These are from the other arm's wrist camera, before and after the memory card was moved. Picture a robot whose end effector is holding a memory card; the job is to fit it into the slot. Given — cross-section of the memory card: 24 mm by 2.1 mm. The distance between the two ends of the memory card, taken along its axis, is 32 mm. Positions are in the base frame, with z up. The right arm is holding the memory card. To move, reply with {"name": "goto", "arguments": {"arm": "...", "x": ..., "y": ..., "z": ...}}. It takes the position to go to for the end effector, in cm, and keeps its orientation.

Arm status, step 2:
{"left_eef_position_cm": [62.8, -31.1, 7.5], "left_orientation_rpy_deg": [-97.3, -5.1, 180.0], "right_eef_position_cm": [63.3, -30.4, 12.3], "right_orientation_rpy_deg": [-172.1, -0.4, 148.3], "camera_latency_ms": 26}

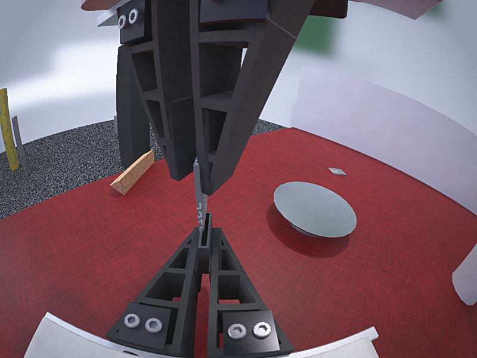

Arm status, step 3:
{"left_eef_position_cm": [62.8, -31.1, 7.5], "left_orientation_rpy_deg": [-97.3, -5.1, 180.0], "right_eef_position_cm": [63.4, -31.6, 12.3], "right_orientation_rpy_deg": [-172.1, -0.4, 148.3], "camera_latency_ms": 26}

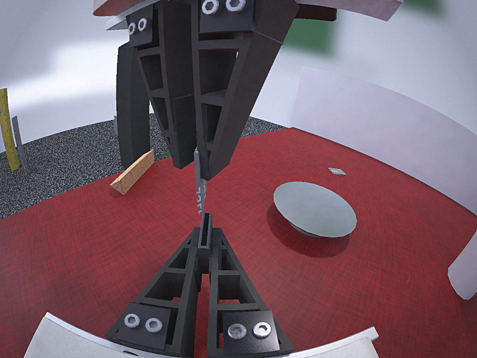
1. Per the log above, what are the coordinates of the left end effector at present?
[62.8, -31.1, 7.5]
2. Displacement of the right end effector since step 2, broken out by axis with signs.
[0.1, -1.2, 0.0]
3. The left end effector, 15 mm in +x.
{"name": "goto", "arguments": {"arm": "left", "x": 64.3, "y": -31.1, "z": 7.5}}
